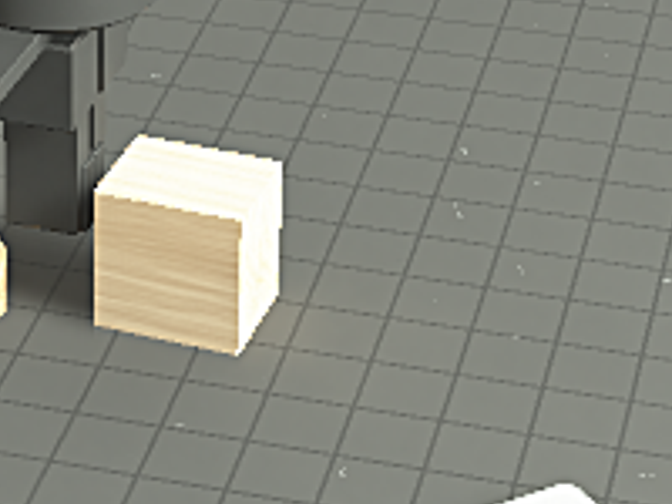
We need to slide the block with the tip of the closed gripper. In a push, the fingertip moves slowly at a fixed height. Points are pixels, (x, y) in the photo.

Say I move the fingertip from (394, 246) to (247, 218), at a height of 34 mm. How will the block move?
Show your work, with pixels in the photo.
In the photo, it goes mostly left.
The center of mass is at (187, 243). Projected to the push's height, it's at (188, 206).
The push's line passes through the center of mass.
Pushing left, through the center of mass, slides it with almost no turn.
Answer: It slides along with almost no turn.
